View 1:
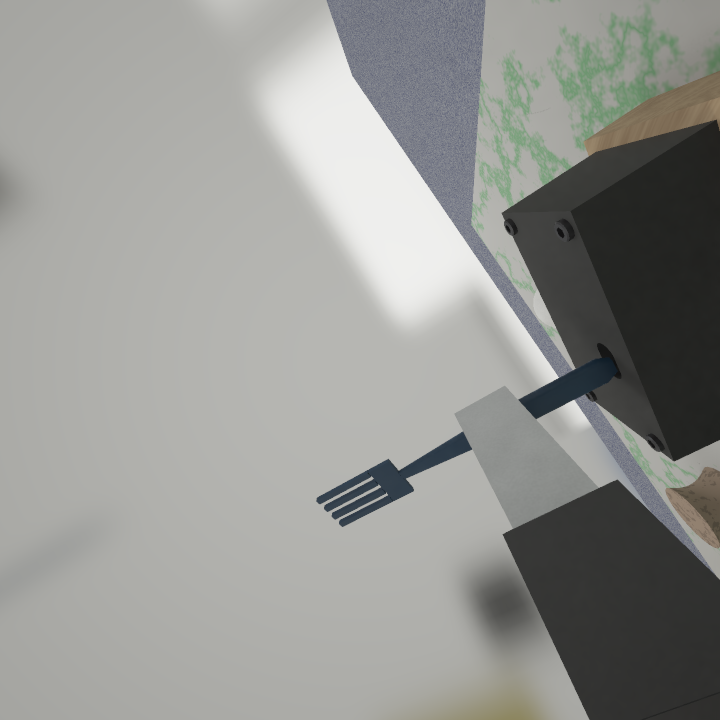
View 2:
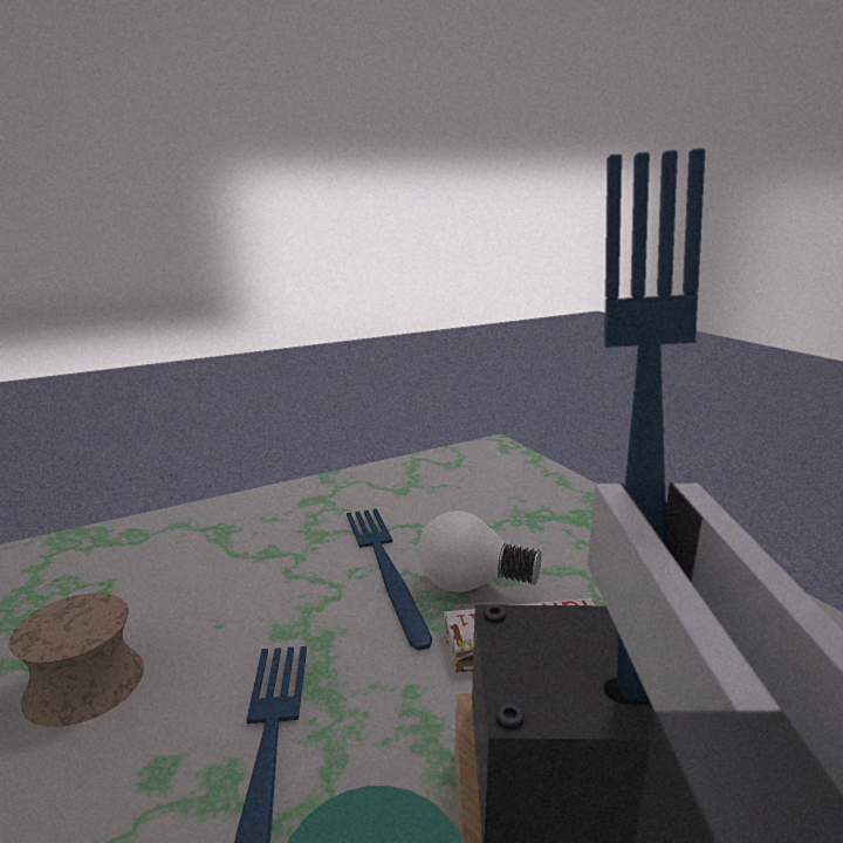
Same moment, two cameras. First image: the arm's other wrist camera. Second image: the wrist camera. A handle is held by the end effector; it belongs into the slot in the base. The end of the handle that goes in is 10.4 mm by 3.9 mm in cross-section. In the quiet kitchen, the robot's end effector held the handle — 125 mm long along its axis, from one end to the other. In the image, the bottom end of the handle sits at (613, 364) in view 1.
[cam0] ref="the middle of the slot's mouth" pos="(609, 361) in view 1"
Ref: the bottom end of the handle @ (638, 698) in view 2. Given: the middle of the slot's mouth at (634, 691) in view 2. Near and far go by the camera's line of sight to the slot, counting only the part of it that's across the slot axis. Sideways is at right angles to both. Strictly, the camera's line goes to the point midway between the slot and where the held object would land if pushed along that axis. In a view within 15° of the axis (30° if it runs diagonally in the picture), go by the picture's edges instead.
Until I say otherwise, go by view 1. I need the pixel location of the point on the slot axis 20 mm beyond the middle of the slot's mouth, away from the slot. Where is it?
(556, 389)
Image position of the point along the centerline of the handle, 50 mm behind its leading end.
(482, 432)
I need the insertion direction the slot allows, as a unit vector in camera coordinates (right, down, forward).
[0.84, -0.52, -0.18]
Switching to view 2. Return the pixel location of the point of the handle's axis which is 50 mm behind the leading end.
(644, 508)
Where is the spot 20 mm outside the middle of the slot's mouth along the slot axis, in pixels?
(644, 625)
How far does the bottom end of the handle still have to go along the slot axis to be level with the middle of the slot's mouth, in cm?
0.04 cm
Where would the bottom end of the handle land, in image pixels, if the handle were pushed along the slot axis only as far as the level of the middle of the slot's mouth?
(637, 699)
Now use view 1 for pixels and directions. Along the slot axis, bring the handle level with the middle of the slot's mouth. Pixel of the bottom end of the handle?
(614, 363)
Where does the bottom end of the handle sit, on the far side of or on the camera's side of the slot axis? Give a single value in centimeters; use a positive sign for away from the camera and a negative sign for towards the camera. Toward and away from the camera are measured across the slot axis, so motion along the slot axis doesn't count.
-0.22
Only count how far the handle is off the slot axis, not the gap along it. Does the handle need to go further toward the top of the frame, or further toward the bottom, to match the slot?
Further toward the top
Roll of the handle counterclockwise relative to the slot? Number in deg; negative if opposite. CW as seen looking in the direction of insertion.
-1
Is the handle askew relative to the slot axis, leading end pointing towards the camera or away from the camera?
towards
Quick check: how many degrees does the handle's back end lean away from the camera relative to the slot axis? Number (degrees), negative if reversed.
6
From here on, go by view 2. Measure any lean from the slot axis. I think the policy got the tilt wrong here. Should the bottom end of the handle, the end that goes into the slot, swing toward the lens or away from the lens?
away
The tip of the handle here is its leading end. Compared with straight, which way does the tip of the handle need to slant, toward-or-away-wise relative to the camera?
Away from the camera
